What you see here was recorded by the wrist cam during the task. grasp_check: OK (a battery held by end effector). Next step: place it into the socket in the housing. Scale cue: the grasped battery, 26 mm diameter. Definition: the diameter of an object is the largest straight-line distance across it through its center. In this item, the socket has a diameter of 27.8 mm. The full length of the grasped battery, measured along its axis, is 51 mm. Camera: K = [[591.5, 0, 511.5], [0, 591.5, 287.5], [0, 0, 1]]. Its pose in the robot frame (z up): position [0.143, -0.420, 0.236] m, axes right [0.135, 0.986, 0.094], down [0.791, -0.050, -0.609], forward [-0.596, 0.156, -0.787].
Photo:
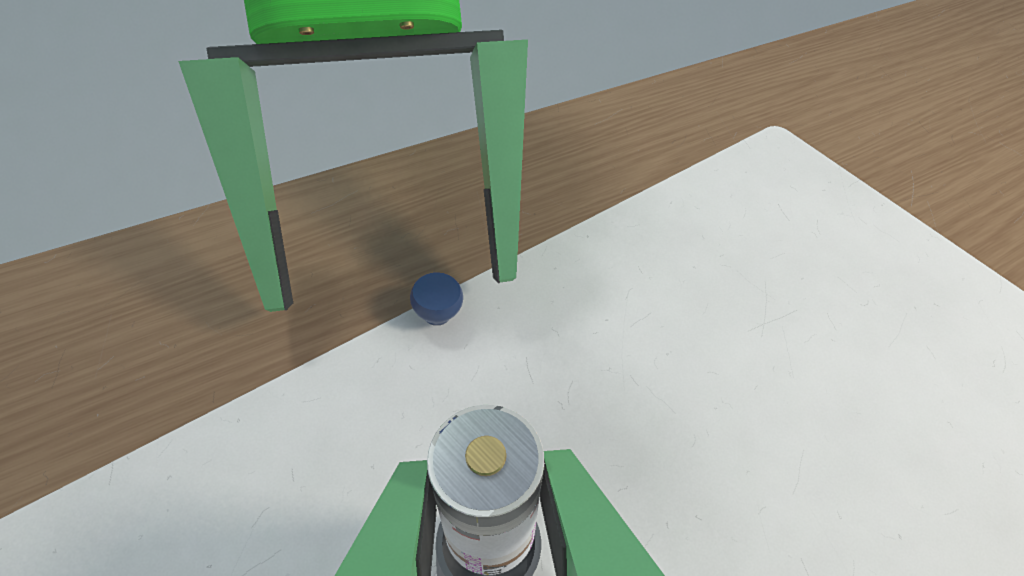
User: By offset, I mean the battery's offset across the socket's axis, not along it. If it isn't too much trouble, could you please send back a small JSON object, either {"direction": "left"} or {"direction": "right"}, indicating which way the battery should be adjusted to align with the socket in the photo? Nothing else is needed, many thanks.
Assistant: {"direction": "right"}

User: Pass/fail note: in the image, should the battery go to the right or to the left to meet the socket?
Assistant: To the right

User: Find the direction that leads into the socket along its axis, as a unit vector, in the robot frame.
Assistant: [0.00, 0.00, -1.00]

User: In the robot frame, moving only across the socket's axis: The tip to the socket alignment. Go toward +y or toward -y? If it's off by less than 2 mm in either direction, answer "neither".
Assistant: neither

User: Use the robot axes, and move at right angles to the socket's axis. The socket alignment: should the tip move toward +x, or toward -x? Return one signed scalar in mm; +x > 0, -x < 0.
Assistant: 1.7

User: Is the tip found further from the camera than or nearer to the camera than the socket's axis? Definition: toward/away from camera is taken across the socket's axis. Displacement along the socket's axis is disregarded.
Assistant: further

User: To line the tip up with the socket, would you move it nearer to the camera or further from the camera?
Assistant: nearer

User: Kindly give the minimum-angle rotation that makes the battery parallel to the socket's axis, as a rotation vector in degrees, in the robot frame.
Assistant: [-5, 2, 0]

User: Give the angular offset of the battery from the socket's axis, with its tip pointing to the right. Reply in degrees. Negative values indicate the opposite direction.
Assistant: 5
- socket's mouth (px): [488, 541]
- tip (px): [490, 526]
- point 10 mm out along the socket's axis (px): [491, 532]
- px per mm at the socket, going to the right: 3.3
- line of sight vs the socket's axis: 15 degrees
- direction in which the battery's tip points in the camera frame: [-0.01, 0.62, 0.78]

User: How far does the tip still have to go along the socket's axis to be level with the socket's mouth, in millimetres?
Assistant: Unclear from nearly end-on: roughly 0 to 19 mm. A look from the side would settle it.
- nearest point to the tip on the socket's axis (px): [491, 532]
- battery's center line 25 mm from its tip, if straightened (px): [496, 497]
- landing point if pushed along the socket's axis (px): [487, 535]
